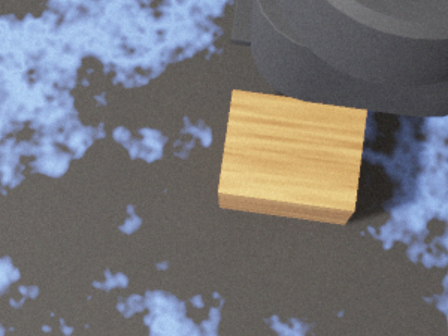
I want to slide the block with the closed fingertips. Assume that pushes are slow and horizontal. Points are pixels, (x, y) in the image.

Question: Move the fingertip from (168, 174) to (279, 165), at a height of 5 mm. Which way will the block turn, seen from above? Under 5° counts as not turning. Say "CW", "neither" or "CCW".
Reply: neither
